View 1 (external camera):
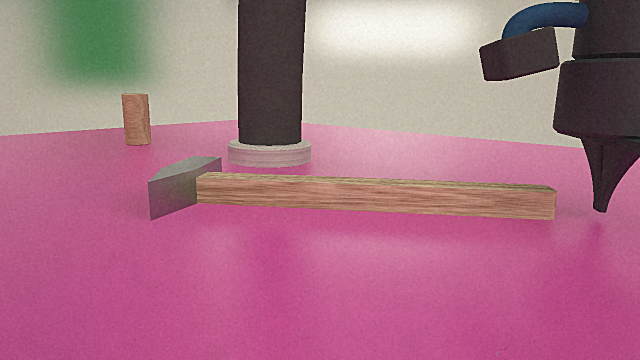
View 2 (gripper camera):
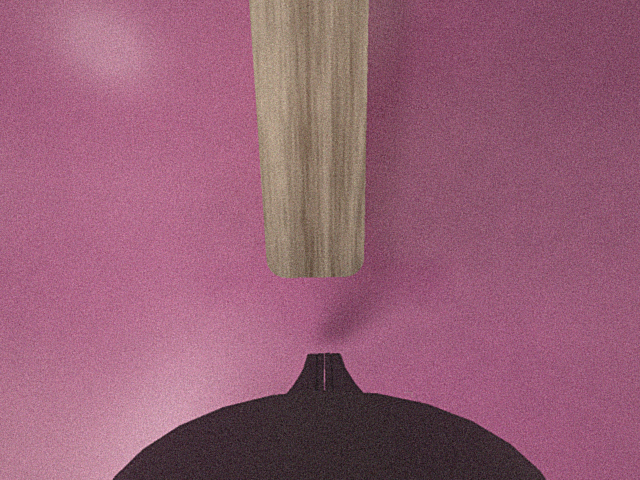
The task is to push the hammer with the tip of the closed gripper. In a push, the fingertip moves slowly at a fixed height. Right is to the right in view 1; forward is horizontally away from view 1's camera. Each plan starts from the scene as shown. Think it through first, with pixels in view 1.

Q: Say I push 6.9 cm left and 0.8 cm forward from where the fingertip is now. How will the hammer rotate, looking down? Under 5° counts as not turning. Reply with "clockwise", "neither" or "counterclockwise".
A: Center of mass: [212, 183]
Path: [599, 210] to [487, 205]
Looking along the push, its line passes 0.1 cm left of the center of mass.
That leaves almost no lever to turn it.
Answer: neither

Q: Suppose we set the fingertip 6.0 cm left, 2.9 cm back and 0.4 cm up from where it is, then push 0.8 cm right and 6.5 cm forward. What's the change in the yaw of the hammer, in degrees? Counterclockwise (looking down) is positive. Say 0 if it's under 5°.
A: Center of mass: [212, 183]
Path: [528, 217] to [496, 190]
Looking along the push, its line passes 20.2 cm right of the center of mass.
Pushing on the right turns it counterclockwise.
Answer: 13

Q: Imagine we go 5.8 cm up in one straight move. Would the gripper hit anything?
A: Path of the gripper's tip: [599, 210] to [613, 120]
Height above the table: 0.4 cm to 6.2 cm
Nothing is in the way.
Answer: No.

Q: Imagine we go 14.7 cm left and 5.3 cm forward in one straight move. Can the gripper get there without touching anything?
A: Path of the gripper's tip: [599, 210] to [363, 188]
Height above the table: 0.4 cm to 0.4 cm
After 3.0 cm, a finger hits the hammer at [548, 186].
Answer: No

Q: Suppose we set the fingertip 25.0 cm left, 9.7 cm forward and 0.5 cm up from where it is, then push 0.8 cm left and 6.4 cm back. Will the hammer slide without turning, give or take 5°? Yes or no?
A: Center of mass: [212, 183]
Path: [238, 168] to [211, 185]
Looking along the push, its line passes 0.2 cm right of the center of mass.
That leaves almost no lever to turn it.
Answer: Yes
